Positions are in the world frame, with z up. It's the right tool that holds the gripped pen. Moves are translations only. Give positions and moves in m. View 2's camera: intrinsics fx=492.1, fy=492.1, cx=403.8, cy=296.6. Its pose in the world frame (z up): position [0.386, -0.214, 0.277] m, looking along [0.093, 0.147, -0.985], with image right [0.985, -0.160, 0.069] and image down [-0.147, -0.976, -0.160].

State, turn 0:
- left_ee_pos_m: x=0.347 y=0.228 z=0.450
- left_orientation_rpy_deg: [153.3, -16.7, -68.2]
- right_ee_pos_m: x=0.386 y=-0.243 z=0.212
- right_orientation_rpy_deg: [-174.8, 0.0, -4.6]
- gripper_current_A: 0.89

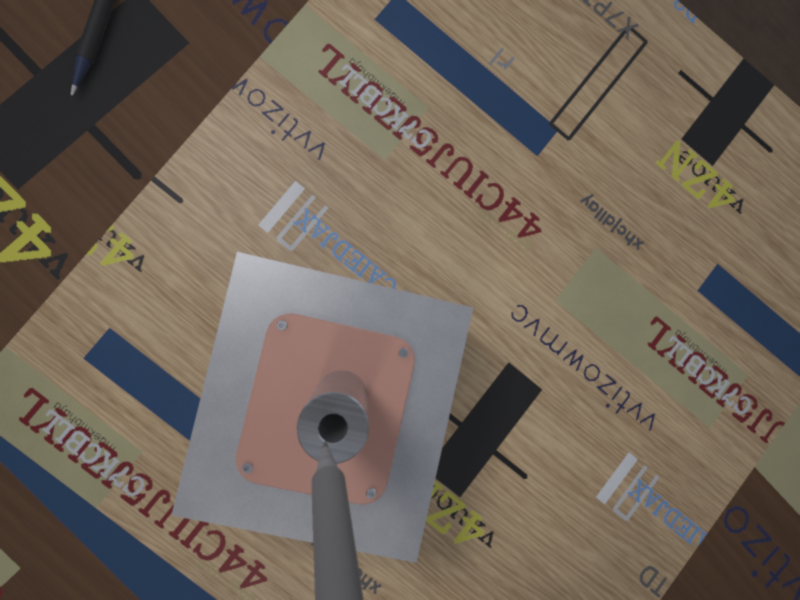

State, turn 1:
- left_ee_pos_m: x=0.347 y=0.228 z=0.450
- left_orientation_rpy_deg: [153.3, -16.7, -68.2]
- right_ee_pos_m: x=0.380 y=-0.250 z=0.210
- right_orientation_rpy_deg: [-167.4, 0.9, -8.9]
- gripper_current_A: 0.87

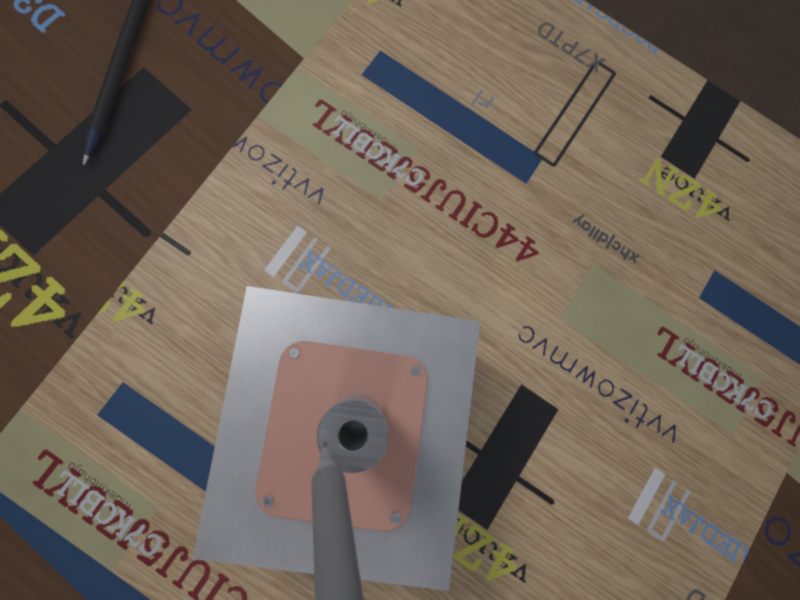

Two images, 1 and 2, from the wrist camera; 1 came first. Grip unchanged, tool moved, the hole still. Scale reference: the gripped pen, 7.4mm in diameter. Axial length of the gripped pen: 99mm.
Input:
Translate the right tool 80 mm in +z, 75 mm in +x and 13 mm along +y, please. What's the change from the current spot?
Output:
x=0.075 y=0.013 z=0.080
